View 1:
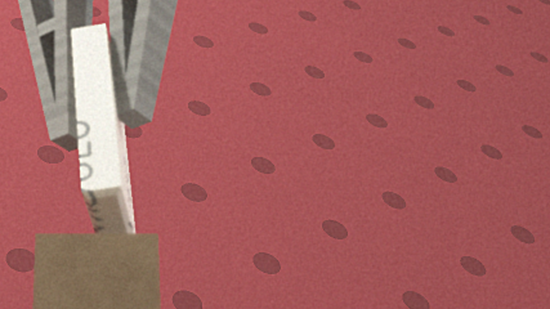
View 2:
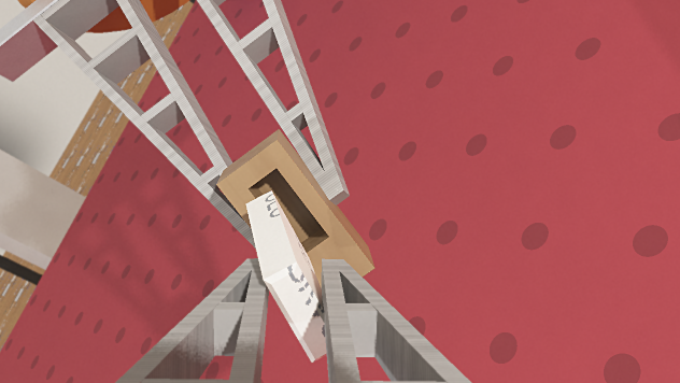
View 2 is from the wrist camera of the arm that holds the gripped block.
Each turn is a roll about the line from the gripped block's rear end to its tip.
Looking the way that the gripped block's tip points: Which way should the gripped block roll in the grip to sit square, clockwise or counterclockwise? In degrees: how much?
clockwise, 27°

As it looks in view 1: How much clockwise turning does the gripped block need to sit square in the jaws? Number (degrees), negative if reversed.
-27

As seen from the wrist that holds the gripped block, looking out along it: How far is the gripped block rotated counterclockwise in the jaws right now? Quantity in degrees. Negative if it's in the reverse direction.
27

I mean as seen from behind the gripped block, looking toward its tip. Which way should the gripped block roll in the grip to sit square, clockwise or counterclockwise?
clockwise
